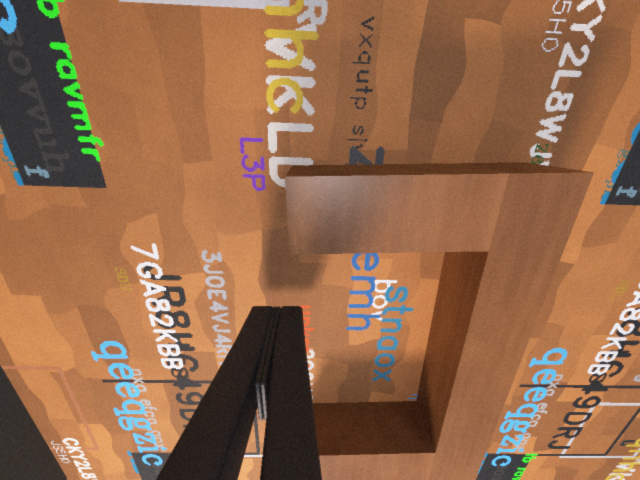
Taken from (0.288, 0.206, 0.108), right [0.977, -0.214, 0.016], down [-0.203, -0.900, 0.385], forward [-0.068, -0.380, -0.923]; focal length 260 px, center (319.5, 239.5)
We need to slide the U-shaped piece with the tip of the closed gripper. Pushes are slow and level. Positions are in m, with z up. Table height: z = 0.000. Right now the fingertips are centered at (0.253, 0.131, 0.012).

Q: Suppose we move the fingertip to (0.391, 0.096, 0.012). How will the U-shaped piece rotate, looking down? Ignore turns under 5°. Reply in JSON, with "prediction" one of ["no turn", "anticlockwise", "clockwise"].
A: {"prediction": "clockwise"}

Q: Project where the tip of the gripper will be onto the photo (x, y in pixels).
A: (581, 327)

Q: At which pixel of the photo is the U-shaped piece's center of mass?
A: (425, 347)

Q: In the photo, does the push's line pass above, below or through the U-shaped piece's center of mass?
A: Above it
